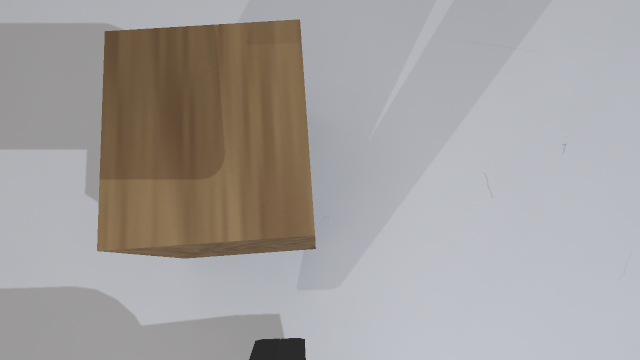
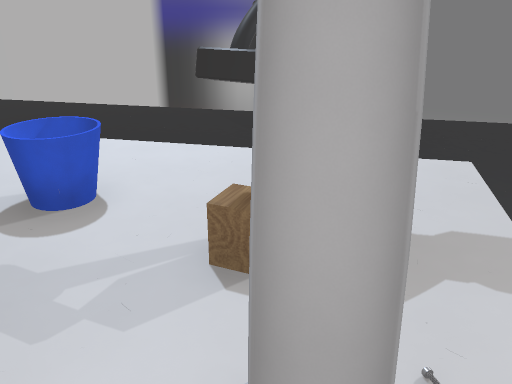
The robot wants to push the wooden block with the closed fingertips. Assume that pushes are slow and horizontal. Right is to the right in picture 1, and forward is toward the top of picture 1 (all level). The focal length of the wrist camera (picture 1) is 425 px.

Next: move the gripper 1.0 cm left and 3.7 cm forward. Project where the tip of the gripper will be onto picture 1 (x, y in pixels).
[248, 210]

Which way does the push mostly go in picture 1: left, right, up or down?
up

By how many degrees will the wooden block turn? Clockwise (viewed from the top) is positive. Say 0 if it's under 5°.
0

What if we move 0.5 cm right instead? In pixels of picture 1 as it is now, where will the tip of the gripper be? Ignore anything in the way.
[299, 348]

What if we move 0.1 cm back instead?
[281, 354]
